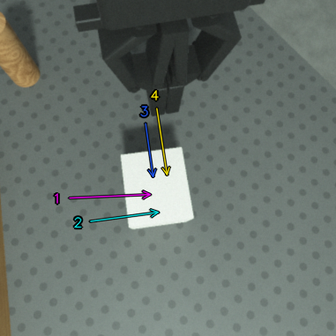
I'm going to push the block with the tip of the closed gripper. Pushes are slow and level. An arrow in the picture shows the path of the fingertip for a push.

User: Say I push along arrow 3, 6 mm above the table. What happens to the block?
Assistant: It slides along with almost no turn.
